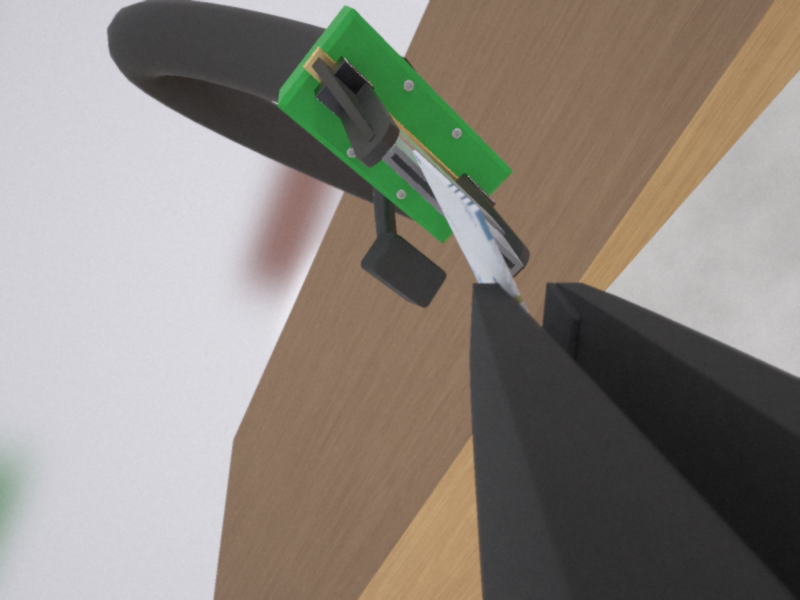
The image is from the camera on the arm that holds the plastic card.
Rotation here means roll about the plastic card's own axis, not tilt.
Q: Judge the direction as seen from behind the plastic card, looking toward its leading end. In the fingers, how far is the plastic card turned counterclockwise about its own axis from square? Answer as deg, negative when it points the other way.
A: 27
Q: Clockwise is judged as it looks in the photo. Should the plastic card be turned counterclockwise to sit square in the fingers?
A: no
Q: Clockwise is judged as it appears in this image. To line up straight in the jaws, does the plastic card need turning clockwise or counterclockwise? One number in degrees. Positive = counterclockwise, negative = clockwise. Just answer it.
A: -27
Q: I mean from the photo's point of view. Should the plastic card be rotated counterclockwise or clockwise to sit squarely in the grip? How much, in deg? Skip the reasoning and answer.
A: clockwise, 27 degrees
